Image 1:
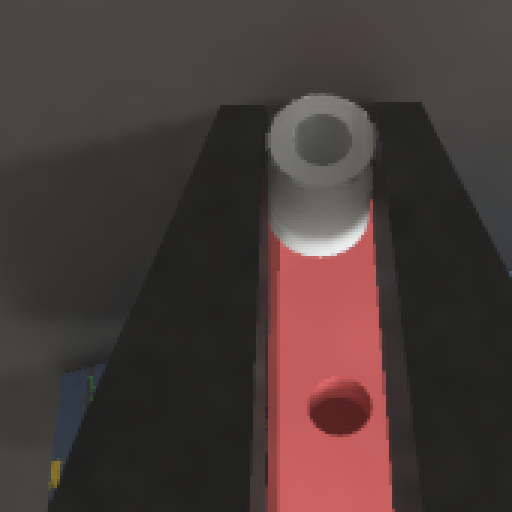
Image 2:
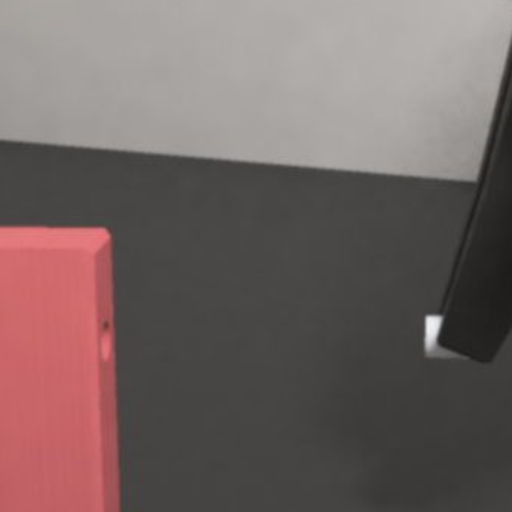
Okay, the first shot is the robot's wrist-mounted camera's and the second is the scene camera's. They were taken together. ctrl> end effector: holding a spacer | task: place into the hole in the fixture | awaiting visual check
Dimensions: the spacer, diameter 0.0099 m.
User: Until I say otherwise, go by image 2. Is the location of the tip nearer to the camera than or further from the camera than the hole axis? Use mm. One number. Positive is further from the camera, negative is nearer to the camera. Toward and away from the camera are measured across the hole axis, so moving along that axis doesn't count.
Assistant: 3
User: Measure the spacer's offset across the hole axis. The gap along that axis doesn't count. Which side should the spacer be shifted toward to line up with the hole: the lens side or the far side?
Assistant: the lens side
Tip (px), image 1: [318, 211]
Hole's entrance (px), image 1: [340, 406]
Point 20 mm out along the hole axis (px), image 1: [343, 370]
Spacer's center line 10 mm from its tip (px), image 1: [321, 165]
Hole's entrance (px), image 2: [105, 341]
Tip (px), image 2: [425, 336]
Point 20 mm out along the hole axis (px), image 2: [186, 342]
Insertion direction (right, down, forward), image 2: [-0.99, -0.01, 0.11]
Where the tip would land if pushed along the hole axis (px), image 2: [108, 330]
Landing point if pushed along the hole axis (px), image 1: [315, 415]
